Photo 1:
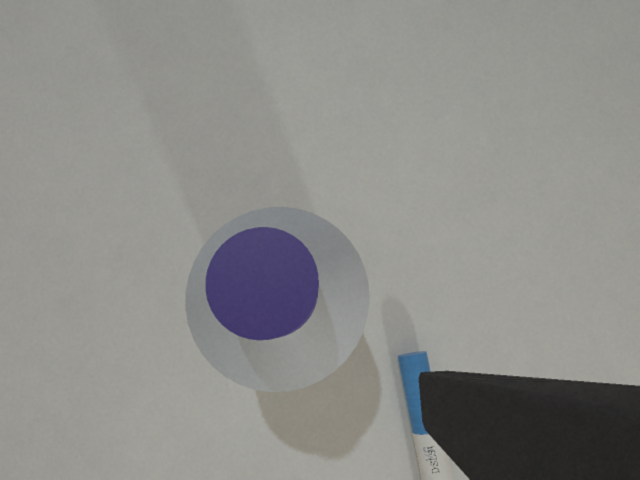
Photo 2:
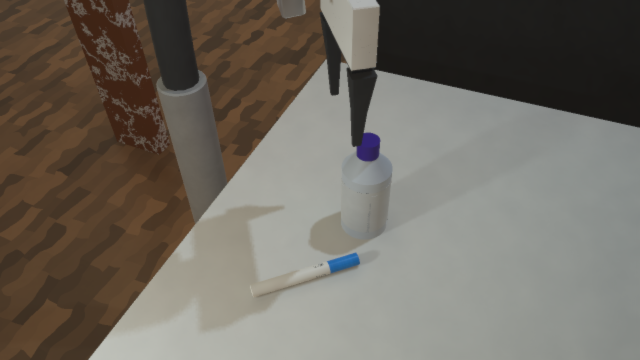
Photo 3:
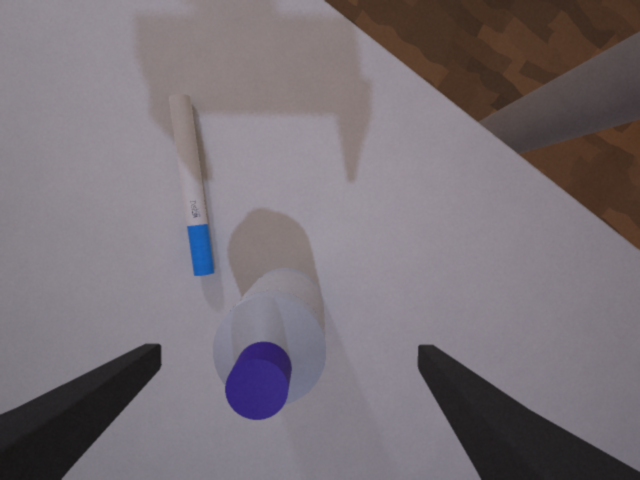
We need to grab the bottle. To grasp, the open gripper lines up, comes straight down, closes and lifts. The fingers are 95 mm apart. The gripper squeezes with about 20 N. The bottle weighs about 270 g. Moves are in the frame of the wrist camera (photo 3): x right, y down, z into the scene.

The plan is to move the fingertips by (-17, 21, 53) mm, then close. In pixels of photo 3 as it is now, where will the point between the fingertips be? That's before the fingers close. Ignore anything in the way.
(264, 365)

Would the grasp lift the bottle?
Yes
